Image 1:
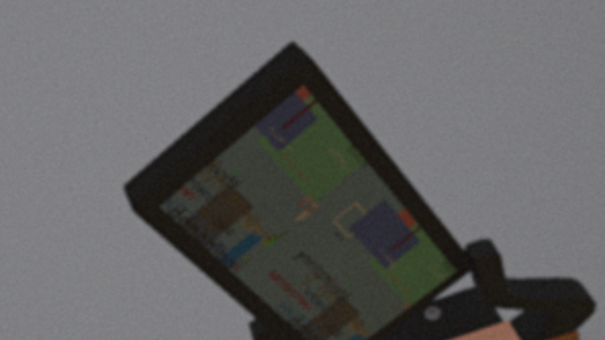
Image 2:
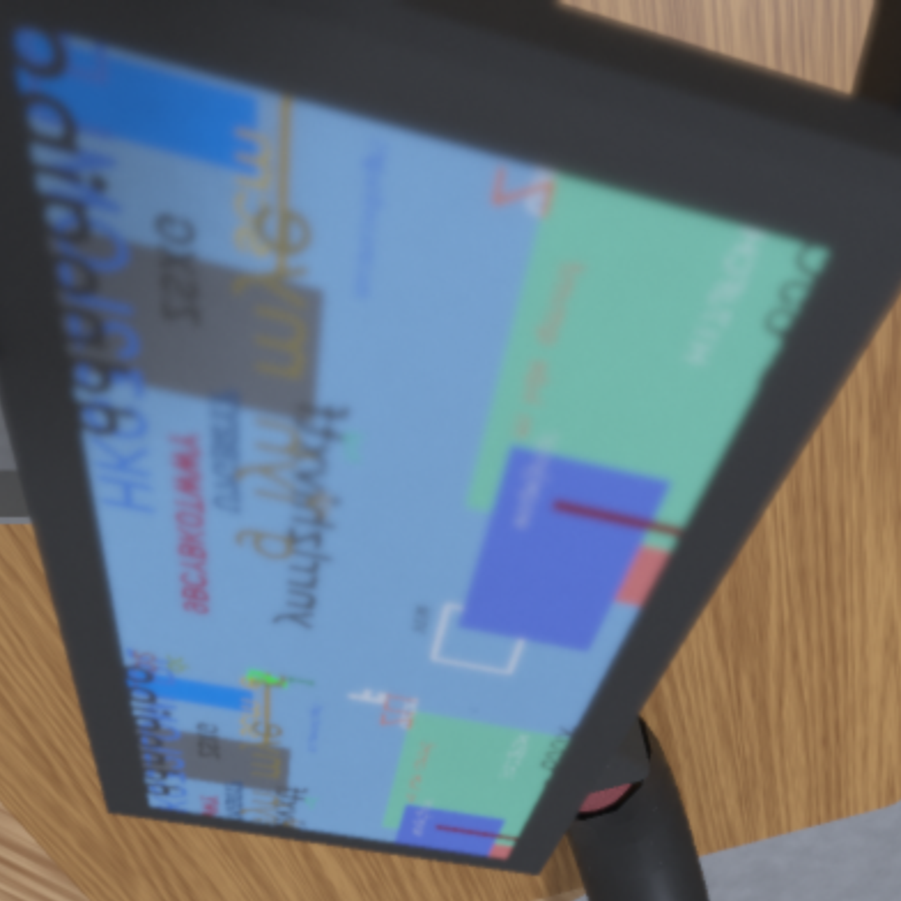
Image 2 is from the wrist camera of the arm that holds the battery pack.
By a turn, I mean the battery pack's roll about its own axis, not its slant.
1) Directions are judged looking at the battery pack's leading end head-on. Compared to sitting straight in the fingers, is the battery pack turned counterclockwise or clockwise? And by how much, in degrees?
counterclockwise, 11°
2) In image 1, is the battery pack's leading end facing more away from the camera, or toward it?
toward
